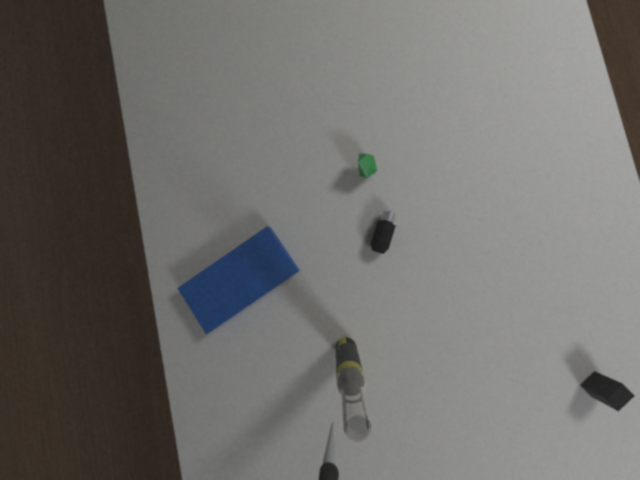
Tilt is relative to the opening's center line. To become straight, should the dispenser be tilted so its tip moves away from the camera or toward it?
It should be tilted so its tip moves toward the camera.
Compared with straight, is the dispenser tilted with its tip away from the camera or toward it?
It's tilted with its tip away from the camera.
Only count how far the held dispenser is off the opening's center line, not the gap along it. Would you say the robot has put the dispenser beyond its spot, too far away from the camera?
No
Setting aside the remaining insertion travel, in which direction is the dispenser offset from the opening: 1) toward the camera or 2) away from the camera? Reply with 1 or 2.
1
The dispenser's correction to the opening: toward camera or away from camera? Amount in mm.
Away from camera, 6 mm.
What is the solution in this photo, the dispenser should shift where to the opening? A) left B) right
B
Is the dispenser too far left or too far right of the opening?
left
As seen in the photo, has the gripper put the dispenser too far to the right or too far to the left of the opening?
It has put it too far to the left.
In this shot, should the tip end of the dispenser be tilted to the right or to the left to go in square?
It should be tilted to the left.
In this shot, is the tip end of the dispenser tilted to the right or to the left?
It's tilted to the right.
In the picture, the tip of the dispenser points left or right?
right
